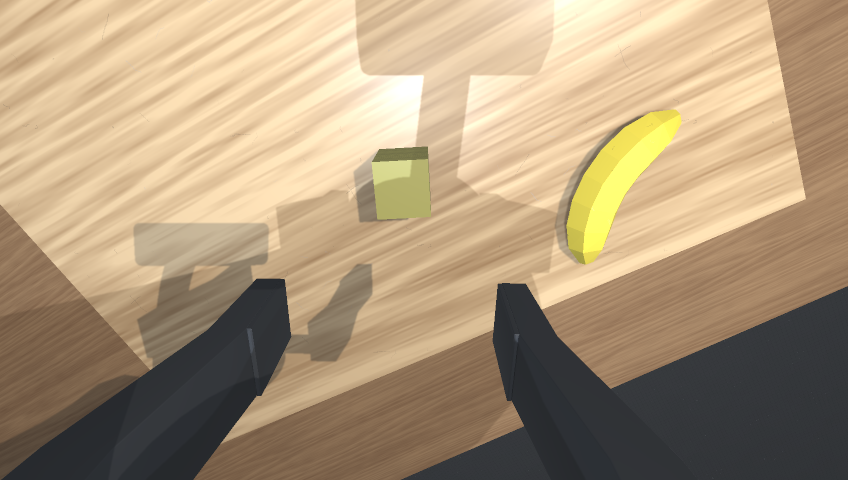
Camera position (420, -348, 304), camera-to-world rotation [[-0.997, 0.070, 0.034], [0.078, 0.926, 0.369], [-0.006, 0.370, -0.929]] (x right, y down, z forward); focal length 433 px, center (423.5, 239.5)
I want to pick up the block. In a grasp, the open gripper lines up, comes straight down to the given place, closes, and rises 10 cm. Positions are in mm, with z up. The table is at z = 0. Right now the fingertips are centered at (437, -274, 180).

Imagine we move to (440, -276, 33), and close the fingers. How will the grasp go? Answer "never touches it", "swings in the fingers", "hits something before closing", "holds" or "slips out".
holds

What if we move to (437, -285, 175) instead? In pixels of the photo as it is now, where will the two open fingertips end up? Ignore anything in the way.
(286, 273) and (492, 277)

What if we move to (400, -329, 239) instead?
(343, 187) and (788, 196)

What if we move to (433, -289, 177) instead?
(295, 264) and (505, 268)

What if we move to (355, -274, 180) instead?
(538, 292) and (748, 296)
